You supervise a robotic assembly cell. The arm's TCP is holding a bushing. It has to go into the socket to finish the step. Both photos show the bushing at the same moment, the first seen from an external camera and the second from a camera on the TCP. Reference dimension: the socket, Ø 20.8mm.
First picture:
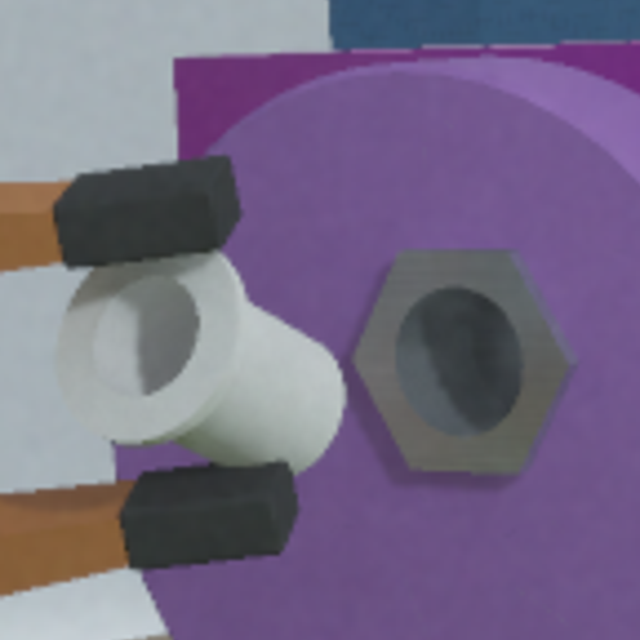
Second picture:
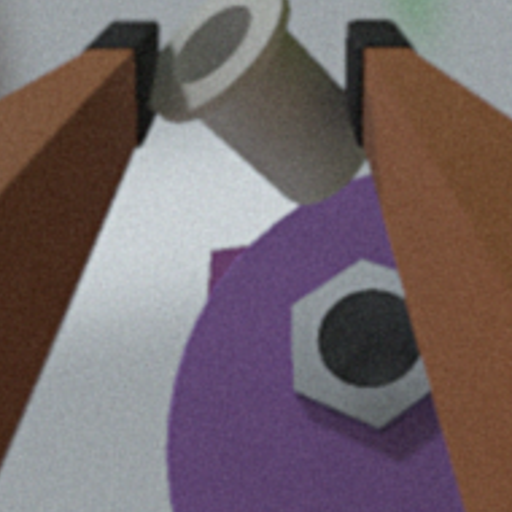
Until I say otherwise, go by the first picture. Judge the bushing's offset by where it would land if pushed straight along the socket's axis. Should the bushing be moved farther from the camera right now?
Yes
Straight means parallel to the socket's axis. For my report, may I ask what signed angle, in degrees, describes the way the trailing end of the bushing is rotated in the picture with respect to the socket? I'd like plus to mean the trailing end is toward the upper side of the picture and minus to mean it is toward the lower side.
+24°
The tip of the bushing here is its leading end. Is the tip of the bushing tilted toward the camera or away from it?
away
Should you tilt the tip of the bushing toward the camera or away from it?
toward
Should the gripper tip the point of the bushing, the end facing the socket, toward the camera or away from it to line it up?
Toward the camera
